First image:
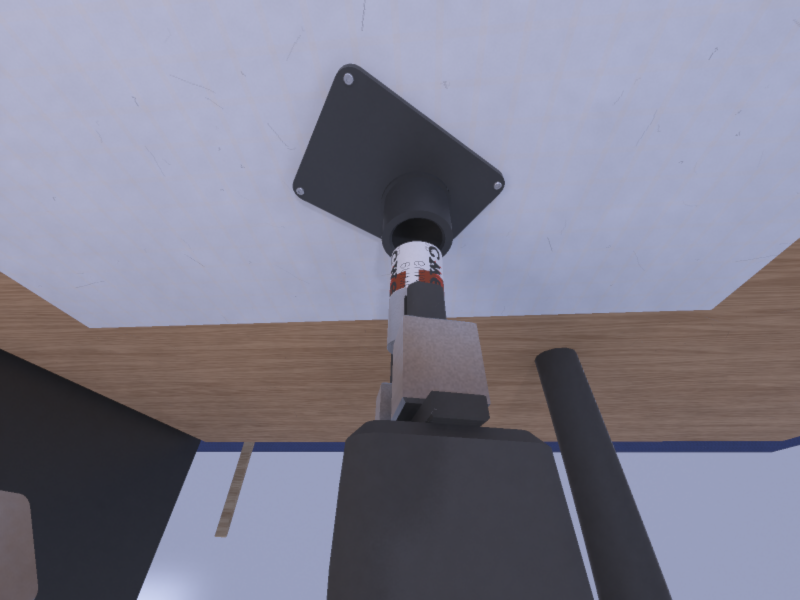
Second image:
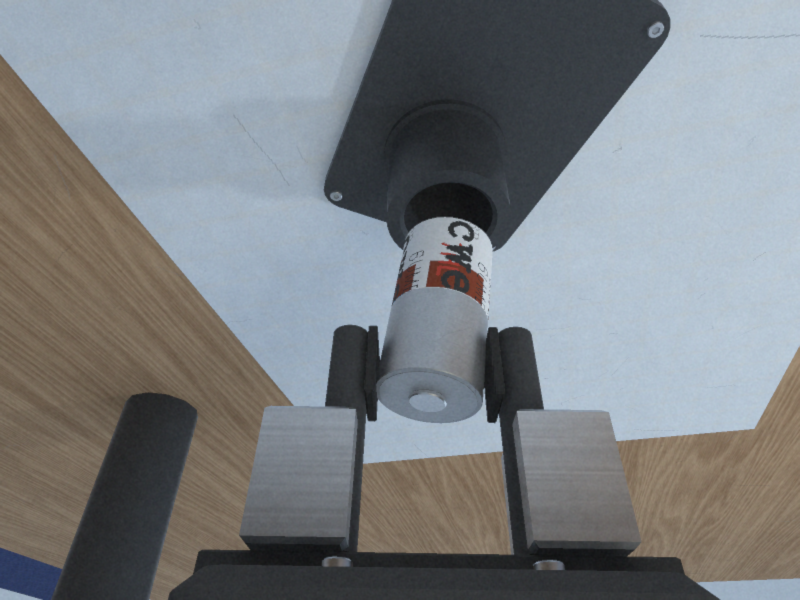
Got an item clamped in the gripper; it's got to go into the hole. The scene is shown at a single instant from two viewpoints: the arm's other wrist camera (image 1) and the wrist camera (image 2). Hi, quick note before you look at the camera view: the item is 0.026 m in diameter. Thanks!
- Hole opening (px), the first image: (417, 240)
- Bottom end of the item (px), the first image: (416, 258)
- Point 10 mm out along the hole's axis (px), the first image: (417, 253)
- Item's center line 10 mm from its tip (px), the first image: (416, 273)
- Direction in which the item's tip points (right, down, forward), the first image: [0.03, -0.85, 0.53]
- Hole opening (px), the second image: (448, 221)
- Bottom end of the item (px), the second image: (448, 249)
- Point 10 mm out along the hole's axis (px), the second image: (449, 243)
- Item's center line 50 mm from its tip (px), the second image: (427, 398)
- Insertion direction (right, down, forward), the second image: [0.02, -0.77, 0.63]
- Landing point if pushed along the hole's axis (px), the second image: (446, 219)
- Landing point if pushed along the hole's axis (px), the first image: (416, 241)

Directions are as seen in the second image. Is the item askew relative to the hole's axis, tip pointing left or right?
Right

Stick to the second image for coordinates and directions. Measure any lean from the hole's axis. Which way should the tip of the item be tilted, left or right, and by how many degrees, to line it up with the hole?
Left, 7.7 degrees

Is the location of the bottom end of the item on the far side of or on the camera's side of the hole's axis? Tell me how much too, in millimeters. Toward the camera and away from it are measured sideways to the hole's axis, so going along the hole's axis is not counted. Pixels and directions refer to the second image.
Camera's side, 0.5 mm
